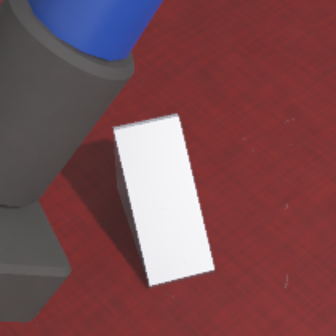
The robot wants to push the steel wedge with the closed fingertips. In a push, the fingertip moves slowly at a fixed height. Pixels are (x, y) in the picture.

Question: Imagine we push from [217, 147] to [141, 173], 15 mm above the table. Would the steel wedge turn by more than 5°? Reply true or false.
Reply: true

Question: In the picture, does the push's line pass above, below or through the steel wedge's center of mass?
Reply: Above it
